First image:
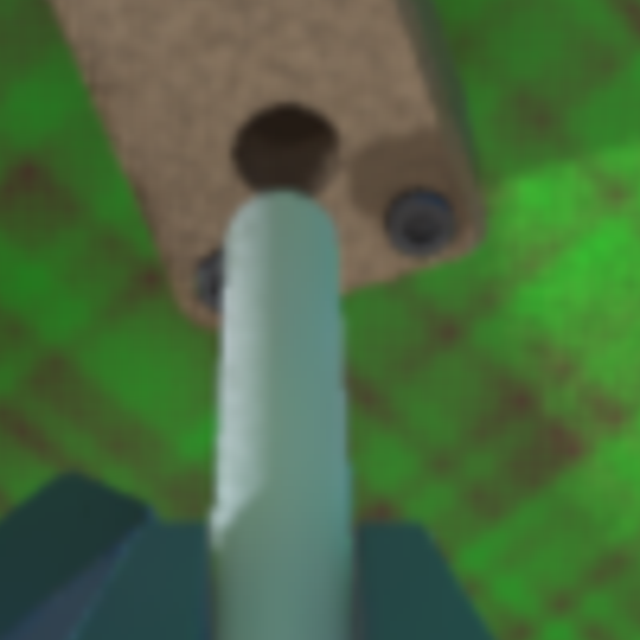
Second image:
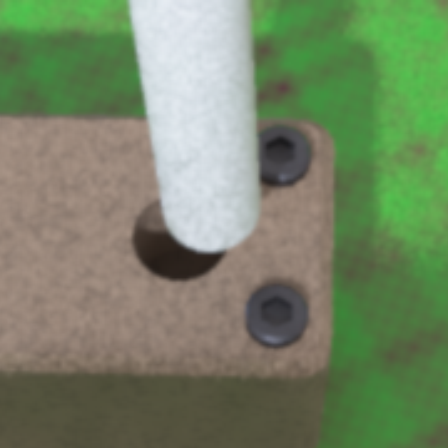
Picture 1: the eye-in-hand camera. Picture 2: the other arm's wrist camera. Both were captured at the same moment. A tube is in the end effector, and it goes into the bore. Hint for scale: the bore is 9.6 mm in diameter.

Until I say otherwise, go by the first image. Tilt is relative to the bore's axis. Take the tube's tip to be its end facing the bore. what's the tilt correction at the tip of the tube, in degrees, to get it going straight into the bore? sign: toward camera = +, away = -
+2°

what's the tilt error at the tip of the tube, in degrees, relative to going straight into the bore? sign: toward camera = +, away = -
-2°

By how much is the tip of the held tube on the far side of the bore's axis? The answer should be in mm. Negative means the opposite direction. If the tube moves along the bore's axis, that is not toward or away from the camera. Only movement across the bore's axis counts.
3.7

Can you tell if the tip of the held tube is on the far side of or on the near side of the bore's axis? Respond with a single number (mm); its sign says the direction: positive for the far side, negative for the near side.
3.7

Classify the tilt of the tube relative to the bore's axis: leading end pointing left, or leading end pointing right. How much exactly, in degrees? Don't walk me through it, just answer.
0°

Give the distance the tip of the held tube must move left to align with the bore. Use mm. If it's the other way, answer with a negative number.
-0.5
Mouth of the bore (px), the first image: [287, 153]
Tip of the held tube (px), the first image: [282, 242]
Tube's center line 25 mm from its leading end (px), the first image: [282, 387]
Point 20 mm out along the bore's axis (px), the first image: [289, 263]
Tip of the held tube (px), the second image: [211, 207]
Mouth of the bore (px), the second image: [180, 237]
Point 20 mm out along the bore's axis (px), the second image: [172, 129]
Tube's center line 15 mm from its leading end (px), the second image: [202, 119]
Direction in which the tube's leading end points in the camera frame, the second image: [0.05, 0.27, 0.96]
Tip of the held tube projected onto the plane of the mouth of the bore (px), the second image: [213, 253]
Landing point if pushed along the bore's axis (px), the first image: [282, 191]
